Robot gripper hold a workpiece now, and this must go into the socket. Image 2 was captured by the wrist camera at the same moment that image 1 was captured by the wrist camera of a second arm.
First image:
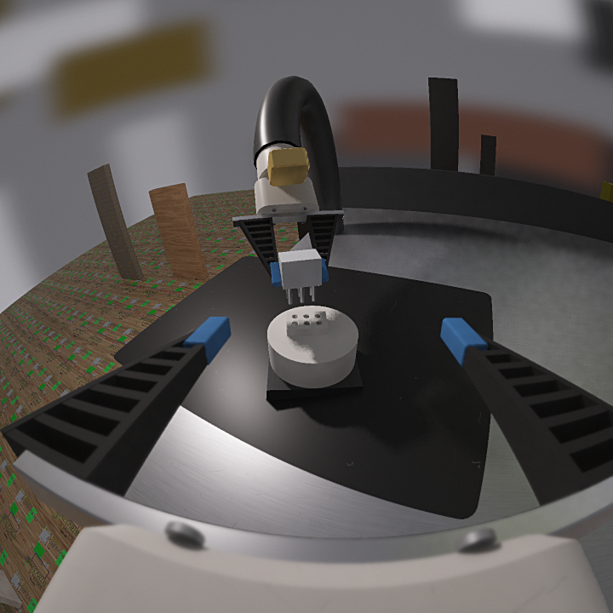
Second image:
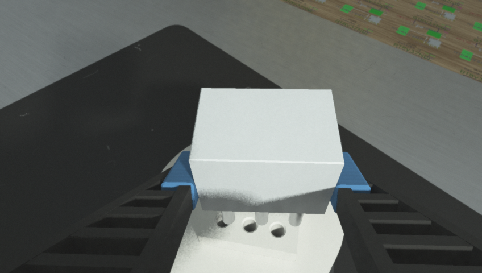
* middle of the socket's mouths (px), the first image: [306, 319]
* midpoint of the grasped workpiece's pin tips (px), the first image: [301, 298]
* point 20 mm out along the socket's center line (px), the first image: [306, 303]
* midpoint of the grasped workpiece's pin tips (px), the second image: [261, 204]
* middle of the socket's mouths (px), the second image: [252, 212]
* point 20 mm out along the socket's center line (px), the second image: [251, 188]
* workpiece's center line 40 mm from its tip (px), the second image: [264, 138]
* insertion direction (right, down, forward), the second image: [0.05, 0.64, 0.77]
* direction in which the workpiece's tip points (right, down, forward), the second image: [0.03, 0.62, 0.79]
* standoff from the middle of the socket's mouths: 21.6 mm
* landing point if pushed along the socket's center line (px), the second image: [261, 228]
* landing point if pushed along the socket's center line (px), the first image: [301, 315]
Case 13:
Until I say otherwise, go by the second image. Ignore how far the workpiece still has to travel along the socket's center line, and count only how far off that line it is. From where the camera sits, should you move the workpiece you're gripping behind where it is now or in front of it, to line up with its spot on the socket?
Behind
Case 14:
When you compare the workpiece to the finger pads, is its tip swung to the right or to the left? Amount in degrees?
left, 1°
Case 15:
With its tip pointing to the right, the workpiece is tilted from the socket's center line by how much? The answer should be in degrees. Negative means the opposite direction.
-1
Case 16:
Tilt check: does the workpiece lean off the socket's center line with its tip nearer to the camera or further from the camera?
further
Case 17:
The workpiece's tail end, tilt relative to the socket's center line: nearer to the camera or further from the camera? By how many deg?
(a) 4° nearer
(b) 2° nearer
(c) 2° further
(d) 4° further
b
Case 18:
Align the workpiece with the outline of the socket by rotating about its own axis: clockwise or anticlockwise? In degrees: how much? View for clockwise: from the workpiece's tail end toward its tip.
clockwise, 9°
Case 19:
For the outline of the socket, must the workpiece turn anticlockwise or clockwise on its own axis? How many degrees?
clockwise, 9°
